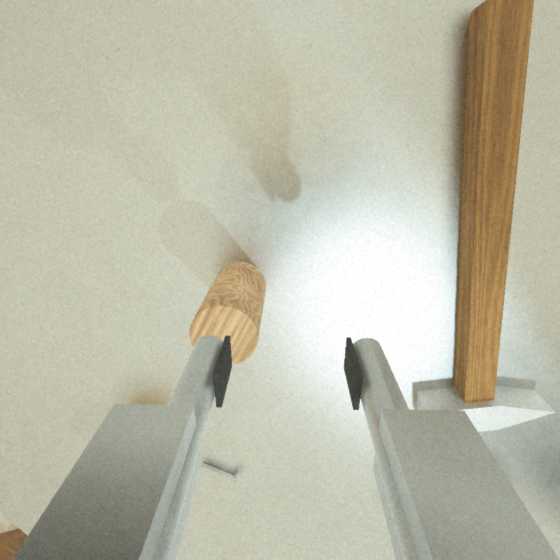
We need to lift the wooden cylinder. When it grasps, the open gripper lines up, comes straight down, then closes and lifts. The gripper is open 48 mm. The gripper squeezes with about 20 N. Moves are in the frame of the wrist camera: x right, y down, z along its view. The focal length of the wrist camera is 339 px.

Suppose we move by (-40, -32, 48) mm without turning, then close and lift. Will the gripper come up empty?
Yes.

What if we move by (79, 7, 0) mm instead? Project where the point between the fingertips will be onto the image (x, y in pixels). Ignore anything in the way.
(474, 368)

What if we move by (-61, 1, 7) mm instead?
(149, 351)
